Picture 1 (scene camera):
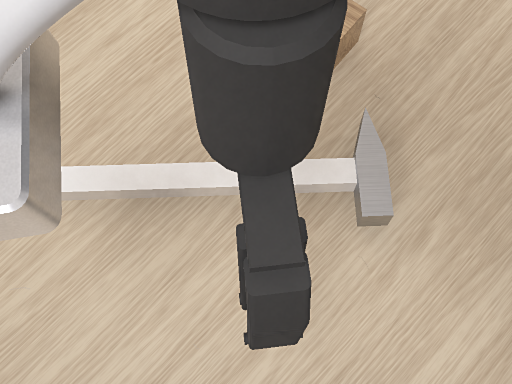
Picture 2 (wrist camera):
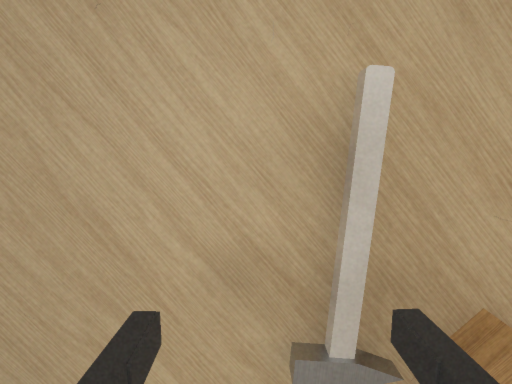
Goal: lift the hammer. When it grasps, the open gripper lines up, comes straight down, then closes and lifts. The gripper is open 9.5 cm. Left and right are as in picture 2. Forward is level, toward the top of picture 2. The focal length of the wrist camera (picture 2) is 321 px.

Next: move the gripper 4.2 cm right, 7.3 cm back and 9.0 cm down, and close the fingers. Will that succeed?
Yes
